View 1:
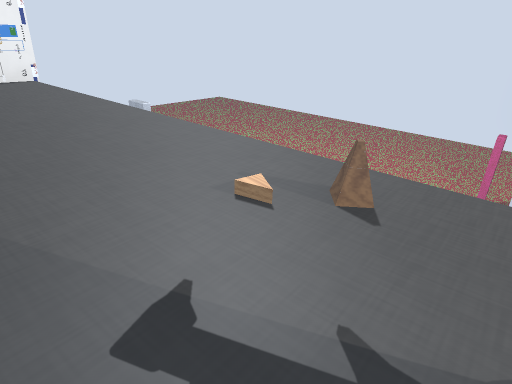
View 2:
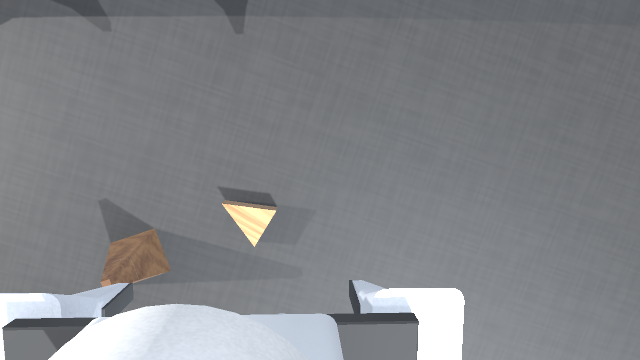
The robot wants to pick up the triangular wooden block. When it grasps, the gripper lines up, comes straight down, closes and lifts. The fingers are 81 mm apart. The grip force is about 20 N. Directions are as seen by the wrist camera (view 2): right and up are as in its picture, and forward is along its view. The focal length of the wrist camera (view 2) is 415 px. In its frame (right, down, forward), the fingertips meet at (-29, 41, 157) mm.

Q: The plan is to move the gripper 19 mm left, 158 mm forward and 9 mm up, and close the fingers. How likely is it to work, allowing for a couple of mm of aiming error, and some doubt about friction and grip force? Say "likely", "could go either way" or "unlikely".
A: could go either way
